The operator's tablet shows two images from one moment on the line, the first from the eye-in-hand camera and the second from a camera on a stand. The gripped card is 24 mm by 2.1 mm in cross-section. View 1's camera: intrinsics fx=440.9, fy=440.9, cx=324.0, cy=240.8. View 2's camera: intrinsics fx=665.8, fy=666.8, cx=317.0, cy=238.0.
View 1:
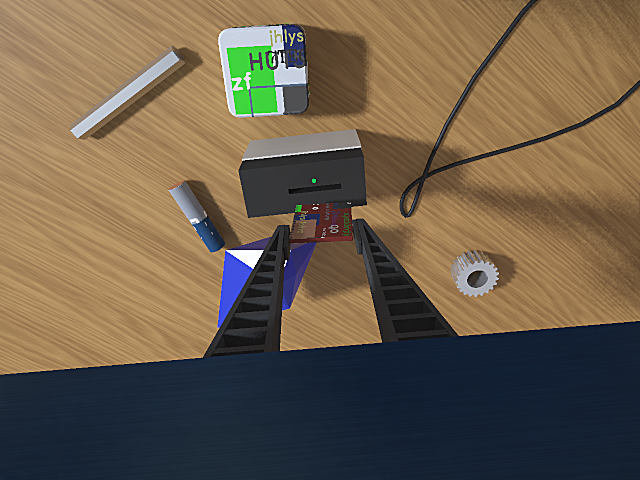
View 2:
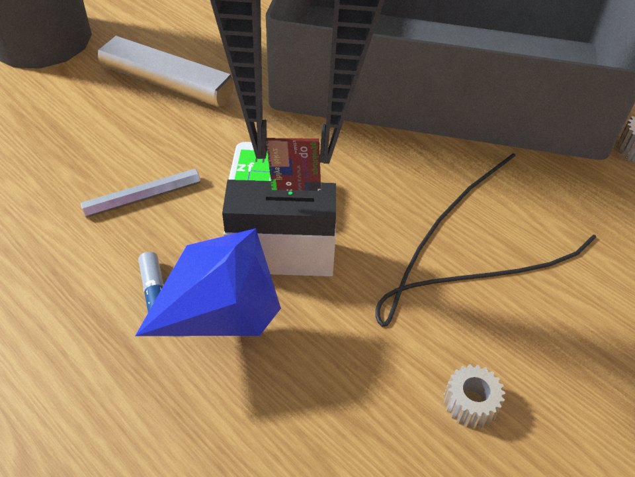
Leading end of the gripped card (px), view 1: [323, 205]
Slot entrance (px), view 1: [314, 188]
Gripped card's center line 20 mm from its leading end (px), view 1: [322, 225]
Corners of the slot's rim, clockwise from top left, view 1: [288, 189], [341, 183], [341, 188], [288, 194]
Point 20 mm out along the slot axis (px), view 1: [315, 206]
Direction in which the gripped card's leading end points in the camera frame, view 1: [0.03, -0.47, 0.88]
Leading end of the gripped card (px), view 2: [296, 189]
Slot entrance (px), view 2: [290, 199]
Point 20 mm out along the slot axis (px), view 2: [289, 170]
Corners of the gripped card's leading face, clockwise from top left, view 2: [272, 187], [321, 188], [320, 191], [271, 190]
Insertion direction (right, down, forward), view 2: [-0.03, 0.64, 0.76]
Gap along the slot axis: 11 mm
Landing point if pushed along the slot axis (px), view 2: [296, 205]
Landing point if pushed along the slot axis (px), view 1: [323, 195]
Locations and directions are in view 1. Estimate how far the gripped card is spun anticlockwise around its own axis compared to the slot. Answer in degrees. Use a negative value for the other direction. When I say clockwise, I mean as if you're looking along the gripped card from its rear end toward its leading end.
-2
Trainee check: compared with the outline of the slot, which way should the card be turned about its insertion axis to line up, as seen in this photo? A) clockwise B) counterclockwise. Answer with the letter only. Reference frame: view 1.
B
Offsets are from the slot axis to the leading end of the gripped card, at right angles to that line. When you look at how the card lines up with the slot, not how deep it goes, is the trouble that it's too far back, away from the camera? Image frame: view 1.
Yes
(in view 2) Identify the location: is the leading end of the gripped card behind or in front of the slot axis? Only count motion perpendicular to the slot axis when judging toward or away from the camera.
In front
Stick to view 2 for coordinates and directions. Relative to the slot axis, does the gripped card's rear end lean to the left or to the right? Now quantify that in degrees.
3° left
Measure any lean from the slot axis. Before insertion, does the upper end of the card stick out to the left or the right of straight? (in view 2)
left
